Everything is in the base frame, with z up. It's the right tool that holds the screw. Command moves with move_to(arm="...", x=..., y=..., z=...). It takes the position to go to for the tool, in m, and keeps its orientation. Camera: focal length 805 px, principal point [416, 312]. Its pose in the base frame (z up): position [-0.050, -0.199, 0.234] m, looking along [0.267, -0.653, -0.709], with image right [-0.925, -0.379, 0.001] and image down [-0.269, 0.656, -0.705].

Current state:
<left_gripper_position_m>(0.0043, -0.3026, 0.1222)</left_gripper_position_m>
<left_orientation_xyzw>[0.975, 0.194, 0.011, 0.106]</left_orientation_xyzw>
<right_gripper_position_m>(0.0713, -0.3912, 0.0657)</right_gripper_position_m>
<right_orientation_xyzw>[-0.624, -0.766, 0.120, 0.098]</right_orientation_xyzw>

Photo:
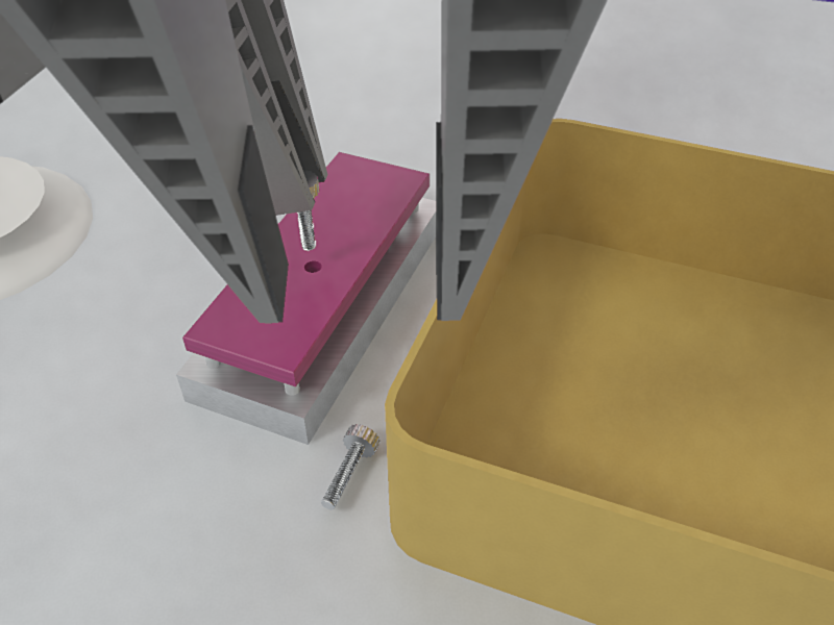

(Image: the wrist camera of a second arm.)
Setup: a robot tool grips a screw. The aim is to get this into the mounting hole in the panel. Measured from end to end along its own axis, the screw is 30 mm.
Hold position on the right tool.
move_to(arm="right", x=0.0713, y=-0.3912, z=0.0657)
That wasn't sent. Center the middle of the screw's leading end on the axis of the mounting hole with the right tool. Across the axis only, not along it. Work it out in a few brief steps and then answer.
Now at (0.0713, -0.3912, 0.0657)
Move by (-0.0005, -0.0001, 0.0000)
x: 0.0713 - 0.0005 = 0.0708
y: -0.3912 - 0.0001 = -0.3913
z: 0.0657 + 0.0000 = 0.0657
Answer: move_to(arm="right", x=0.0708, y=-0.3913, z=0.0657)
